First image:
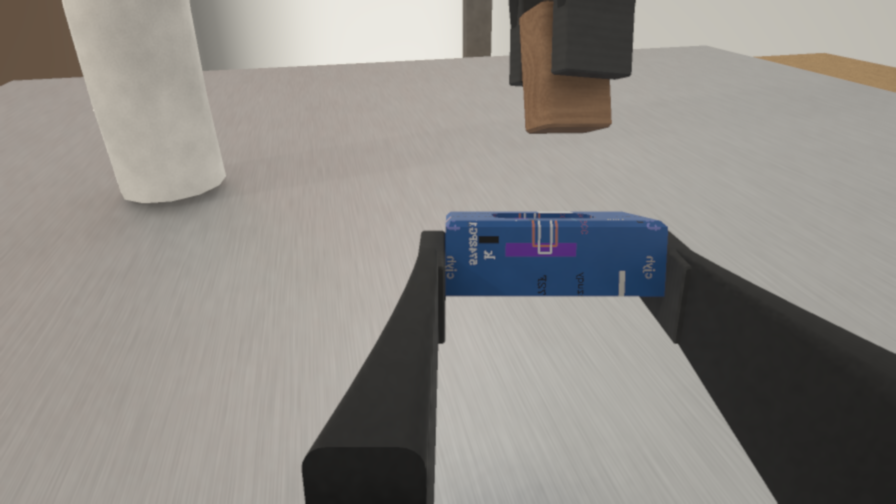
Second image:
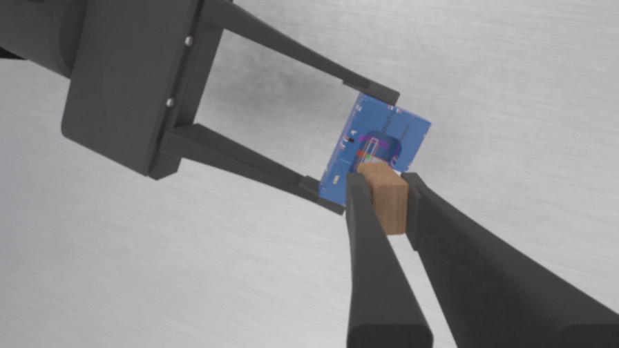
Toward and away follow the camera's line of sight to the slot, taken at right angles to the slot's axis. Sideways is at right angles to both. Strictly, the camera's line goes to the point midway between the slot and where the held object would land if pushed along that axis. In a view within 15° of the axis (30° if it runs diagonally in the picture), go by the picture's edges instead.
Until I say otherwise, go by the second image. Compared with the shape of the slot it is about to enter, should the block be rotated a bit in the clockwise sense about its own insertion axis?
Yes
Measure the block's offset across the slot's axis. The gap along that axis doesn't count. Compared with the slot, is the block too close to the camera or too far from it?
Too far
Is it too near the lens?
No
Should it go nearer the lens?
Yes
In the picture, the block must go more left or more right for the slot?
More right
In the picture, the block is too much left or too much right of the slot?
Too much left
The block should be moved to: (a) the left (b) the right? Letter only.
b
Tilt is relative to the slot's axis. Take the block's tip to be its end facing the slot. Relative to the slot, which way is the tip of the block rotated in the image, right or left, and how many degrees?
Left, 5 degrees
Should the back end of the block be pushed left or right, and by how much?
Left, 5°
